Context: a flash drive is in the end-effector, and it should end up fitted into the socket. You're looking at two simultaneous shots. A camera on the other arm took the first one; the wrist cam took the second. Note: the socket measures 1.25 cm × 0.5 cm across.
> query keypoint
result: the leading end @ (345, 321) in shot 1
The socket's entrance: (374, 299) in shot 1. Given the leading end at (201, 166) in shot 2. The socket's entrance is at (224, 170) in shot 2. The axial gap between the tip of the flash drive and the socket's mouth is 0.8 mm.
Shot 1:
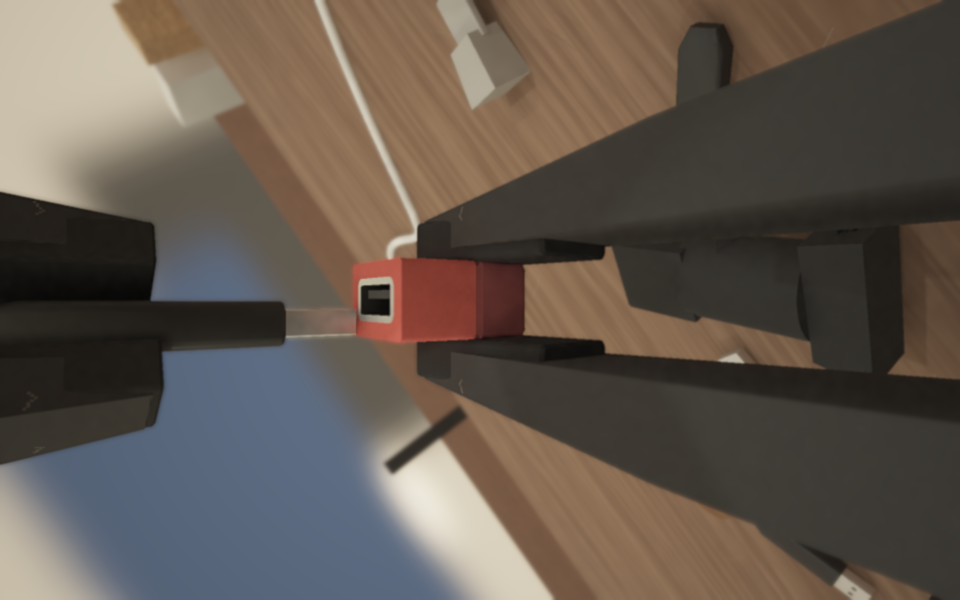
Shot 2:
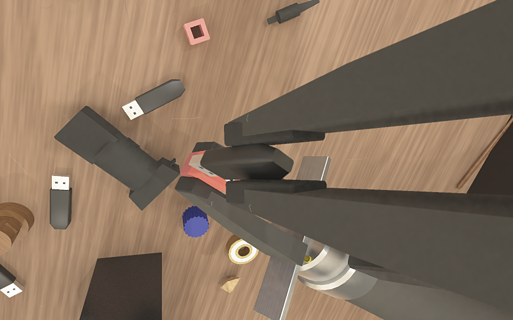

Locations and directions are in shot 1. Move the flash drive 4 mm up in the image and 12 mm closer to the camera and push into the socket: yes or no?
Yes. It's already straight, so go ahead.

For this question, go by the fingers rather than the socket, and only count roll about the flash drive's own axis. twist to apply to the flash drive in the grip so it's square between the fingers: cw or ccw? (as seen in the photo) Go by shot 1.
ccw

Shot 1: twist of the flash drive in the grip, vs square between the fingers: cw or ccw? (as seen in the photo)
cw
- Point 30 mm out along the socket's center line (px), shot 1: (159, 299)
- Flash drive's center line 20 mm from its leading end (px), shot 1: (223, 323)
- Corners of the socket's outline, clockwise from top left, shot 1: (360, 285), (390, 283), (390, 316), (360, 314)
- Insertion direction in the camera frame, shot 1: [0.83, 0.00, 0.55]
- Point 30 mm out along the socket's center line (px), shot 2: (267, 169)
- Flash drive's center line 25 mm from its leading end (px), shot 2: (234, 163)
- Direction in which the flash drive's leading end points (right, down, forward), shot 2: [-0.64, 0.05, 0.77]
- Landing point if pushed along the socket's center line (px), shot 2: (200, 166)
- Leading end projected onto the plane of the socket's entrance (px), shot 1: (349, 321)
